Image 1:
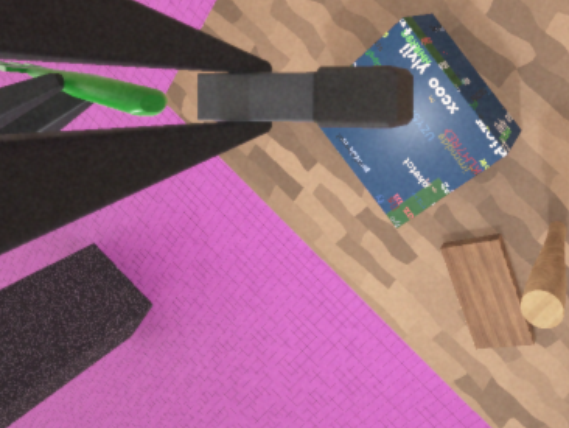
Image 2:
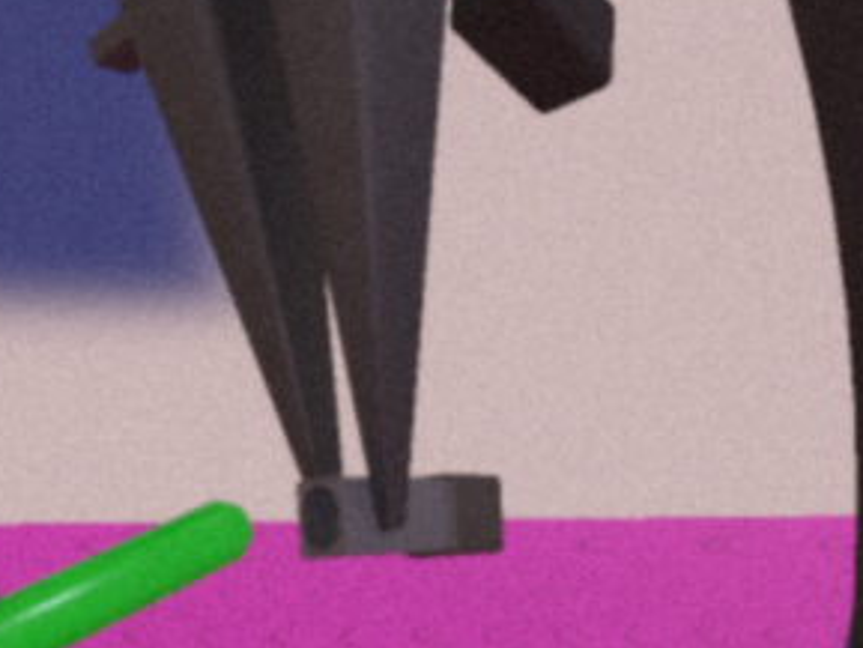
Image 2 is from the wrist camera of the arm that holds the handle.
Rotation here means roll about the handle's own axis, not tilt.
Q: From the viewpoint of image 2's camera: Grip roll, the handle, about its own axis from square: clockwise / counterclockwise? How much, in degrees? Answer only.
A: Clockwise, 3 degrees

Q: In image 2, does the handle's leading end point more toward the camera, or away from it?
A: Away

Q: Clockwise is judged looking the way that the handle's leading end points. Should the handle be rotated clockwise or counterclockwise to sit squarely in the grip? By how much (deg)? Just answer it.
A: Counterclockwise, 3 degrees

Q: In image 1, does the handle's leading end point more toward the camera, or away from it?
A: Toward
